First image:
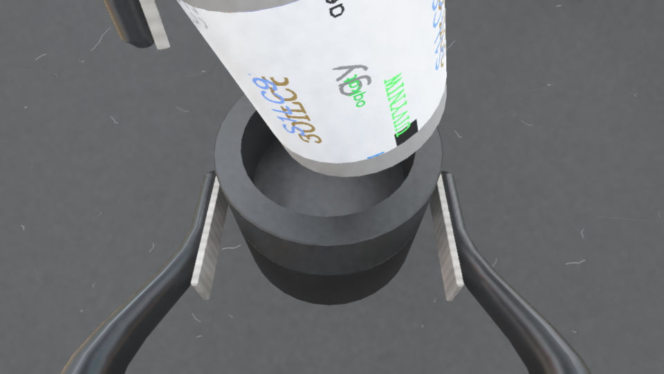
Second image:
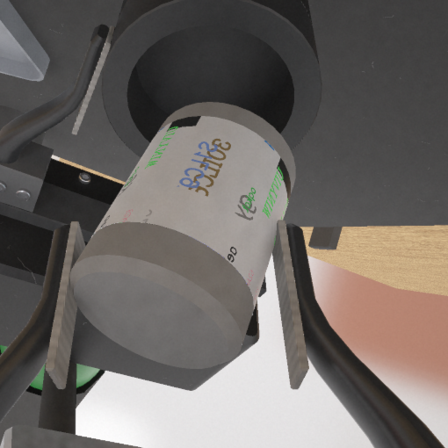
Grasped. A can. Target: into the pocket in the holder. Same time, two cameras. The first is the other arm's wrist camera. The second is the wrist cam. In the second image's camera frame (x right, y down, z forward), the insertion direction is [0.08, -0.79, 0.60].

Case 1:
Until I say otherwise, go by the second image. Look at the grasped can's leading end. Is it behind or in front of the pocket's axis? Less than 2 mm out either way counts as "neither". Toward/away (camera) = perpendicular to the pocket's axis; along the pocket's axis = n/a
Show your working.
The second image: leading end at [225, 159], pocket at [209, 104]
The first image: leading end at [358, 106], pocket at [328, 139]
Let g be the gap along the axis, d the offset away from the second image's camera, and s the offset to the right in the second image
s ≈ 4.6 mm
In the second image it looks 12.8 mm out along the axis: 0.61 g + 0.79 d - 0.02 s = 12.8
In the first image it looks 6.7 mm out along the axis: 0.64 g - 0.7 d + 0.33 s = 6.7
Solving: g = 14.1 mm, d = 5.5 mm
=> Behind
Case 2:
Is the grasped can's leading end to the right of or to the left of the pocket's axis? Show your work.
Leading end at [225, 159], pocket at [209, 104]
Gap along the axis ≈ 14.1 mm
Pushed straight in, it lands at [226, 121]
Its miss has a component of 17.7 px to the right
Scale that way ≈ 3.88 px/mm
Offset = 17.7 / 3.88 = 4.6 mm
=> Right
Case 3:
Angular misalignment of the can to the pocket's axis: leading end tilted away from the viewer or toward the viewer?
Away
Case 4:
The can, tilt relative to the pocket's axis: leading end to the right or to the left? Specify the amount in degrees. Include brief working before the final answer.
Leading end at [225, 159]
30 mm back along its center line: [183, 250]
If it were straight, that would be at [223, 259]
The difference has a component of 40.8 px to the left
At about 4.81 px/mm, that's 40.8 / 4.81 = 8.5 mm
Its rear end leans asin(8.5 / 30) = 16° that way, so its leading end points to the right
=> 16° right
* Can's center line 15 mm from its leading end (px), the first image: [340, 53]
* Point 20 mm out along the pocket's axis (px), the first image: [326, 74]
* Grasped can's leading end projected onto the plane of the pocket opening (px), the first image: [355, 148]
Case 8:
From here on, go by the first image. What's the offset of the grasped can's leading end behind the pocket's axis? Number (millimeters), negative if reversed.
-2.6
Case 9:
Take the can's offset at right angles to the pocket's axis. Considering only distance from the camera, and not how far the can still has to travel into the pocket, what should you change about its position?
Move it farther from the camera
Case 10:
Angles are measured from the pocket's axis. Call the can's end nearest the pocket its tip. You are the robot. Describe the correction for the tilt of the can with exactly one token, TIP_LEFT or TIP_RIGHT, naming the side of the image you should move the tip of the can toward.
TIP_LEFT
